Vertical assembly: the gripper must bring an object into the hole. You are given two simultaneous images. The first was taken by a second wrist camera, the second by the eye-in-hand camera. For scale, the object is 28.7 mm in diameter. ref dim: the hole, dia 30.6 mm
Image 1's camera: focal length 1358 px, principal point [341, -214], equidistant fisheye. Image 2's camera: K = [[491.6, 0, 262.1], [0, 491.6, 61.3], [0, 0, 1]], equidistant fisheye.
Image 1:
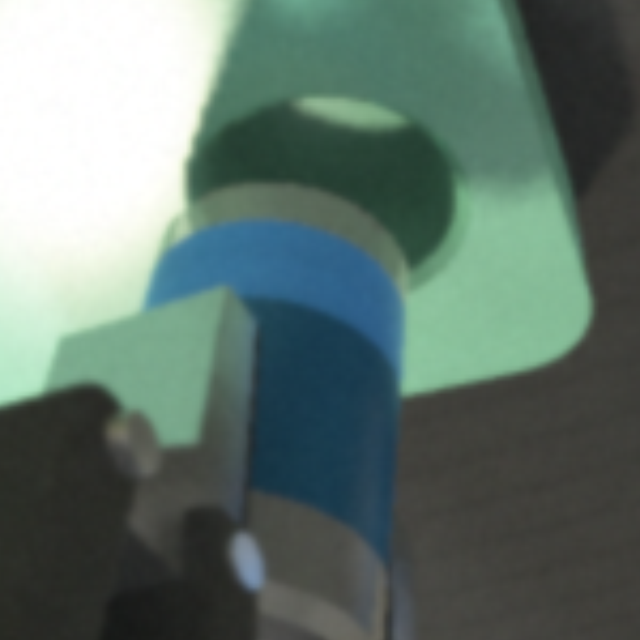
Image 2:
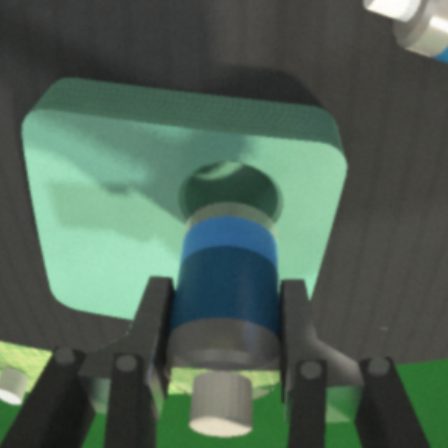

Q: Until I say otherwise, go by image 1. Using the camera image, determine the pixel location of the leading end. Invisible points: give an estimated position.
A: [283, 264]
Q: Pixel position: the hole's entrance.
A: [327, 209]
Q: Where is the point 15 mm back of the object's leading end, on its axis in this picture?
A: [267, 359]
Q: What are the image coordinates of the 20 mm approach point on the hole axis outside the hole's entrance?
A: [321, 328]
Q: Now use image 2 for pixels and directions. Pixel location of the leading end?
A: [231, 230]
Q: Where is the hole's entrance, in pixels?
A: [230, 203]
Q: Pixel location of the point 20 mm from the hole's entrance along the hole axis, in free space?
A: [227, 246]
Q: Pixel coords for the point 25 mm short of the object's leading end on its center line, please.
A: [227, 293]
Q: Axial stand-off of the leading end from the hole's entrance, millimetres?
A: 7 mm
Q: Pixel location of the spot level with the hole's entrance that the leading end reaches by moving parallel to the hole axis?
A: [232, 215]
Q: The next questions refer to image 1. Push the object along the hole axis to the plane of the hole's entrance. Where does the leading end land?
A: [287, 224]
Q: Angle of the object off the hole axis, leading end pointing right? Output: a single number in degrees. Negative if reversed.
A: 3.0
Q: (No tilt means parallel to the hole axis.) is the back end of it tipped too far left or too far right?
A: left
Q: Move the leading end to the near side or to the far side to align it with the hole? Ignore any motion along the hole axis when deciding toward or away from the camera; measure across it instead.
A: Near side
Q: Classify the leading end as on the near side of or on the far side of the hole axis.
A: Far side
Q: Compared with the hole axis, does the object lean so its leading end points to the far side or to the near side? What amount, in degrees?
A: 2.0° to the near side
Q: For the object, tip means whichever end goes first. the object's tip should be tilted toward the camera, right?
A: no
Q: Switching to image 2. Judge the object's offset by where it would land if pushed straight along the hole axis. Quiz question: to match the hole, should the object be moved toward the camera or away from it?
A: Toward it
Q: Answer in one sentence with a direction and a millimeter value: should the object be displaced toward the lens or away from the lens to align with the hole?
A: It should be displaced 5 mm toward the lens.
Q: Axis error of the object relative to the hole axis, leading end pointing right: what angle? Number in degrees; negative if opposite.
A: -0.6
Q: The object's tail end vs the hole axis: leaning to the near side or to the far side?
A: Far side
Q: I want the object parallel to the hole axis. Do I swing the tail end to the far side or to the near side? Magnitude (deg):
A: 3.5° to the near side
